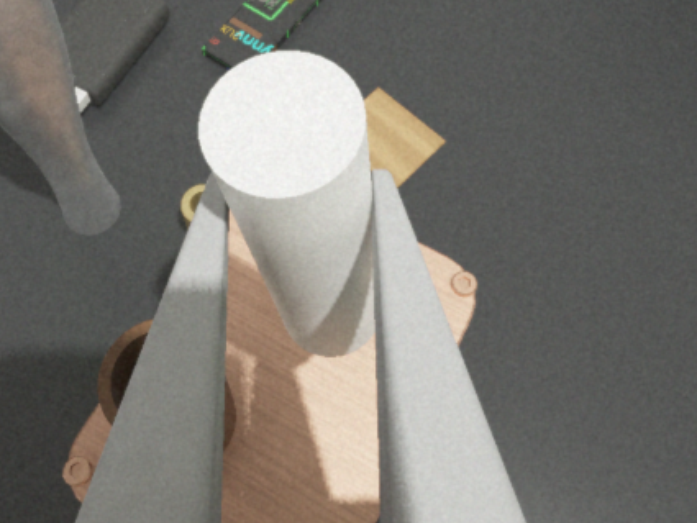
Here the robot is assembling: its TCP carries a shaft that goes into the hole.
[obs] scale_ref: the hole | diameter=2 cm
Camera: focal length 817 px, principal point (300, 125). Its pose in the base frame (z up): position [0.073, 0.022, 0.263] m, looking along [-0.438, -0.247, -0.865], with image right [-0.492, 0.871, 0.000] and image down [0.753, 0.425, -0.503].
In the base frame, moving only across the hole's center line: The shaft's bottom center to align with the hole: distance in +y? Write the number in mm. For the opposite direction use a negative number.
-24.7
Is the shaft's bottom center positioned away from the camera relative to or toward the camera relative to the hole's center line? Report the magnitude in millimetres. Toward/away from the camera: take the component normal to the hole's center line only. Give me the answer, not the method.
away, 2.4 mm
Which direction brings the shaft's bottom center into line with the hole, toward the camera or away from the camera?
toward
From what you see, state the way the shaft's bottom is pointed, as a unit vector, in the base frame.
[-0.07, 0.09, -0.99]
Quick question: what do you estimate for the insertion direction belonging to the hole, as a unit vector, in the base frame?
[0.00, 0.00, -1.00]
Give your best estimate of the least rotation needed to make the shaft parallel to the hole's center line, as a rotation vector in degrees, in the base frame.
[-5, -4, 0]
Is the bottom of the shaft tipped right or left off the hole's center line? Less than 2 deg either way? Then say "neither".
right
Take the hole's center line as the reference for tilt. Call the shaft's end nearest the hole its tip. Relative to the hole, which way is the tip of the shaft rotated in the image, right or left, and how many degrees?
Right, 6 degrees
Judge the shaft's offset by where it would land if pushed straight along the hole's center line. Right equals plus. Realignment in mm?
-36.4 mm
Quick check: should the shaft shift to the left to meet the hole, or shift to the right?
It should shift to the left.
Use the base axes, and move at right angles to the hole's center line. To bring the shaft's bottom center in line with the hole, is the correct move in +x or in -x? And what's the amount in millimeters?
+x, 26.8 mm
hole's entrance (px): (159, 378)
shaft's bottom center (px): (331, 306)
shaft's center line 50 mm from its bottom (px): (304, 206)
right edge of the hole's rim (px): (208, 366)
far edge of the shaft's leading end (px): (318, 261)
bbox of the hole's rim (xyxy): [110, 330, 208, 429]
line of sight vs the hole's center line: 16 deg
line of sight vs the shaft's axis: 17 deg
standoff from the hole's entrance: 11.6 mm
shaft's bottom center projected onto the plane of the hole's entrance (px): (329, 324)
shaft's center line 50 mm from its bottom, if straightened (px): (342, 199)
